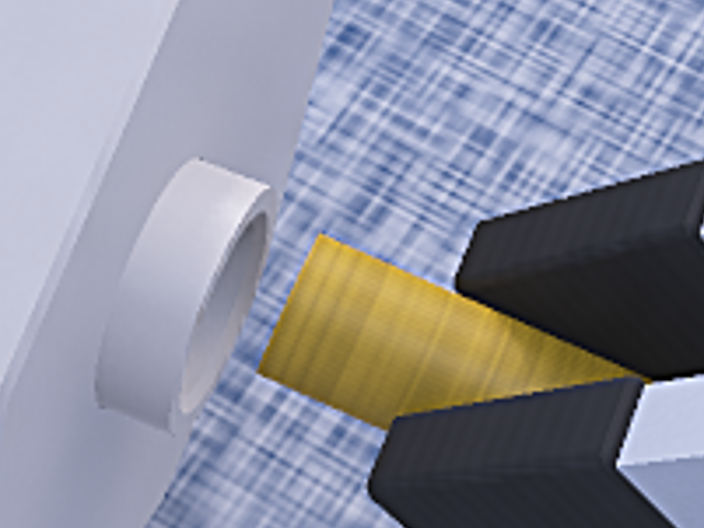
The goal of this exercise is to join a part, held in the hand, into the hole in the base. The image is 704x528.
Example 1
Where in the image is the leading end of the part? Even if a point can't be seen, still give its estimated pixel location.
(288, 303)
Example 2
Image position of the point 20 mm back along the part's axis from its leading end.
(490, 394)
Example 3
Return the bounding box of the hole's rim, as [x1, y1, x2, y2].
[185, 222, 263, 402]
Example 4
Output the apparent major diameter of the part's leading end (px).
153 px
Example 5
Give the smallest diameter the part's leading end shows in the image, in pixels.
5 px
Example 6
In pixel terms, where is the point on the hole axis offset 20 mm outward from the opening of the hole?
(436, 396)
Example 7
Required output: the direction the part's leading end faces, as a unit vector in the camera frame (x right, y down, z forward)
[-0.91, -0.41, 0.06]
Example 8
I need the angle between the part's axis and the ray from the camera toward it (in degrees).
88.3°
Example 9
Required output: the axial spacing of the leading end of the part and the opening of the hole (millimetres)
4.2 mm
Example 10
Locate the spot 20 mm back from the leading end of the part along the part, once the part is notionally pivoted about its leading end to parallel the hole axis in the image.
(495, 384)
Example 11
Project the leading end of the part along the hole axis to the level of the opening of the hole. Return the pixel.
(245, 287)
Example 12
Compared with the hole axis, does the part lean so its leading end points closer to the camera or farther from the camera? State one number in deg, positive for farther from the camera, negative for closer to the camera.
-6.8
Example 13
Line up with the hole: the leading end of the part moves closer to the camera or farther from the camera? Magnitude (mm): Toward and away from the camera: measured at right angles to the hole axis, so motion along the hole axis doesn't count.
closer, 4.9 mm
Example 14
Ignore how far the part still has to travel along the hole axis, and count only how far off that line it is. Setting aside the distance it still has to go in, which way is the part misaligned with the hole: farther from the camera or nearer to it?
Farther
